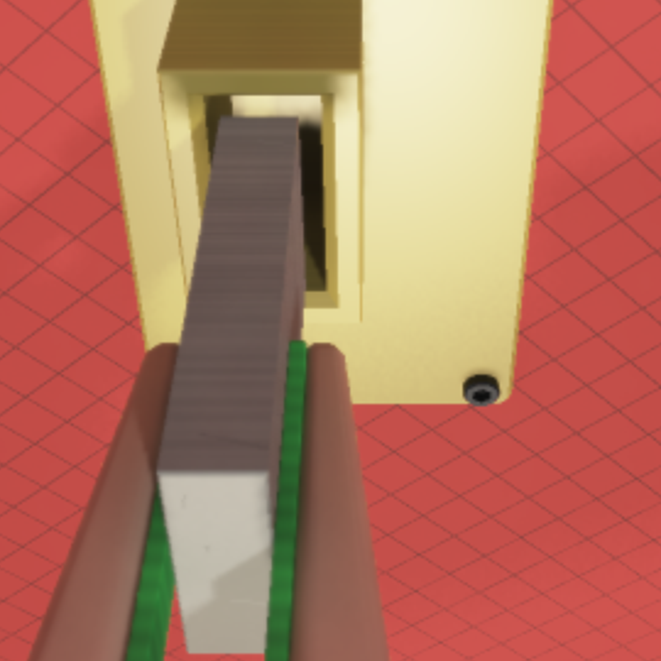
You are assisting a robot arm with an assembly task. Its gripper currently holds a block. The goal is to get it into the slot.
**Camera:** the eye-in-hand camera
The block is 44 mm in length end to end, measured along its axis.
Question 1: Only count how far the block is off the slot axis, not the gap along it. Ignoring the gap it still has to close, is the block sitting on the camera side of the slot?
Yes

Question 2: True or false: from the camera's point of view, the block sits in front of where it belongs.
True

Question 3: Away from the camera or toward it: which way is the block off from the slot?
toward
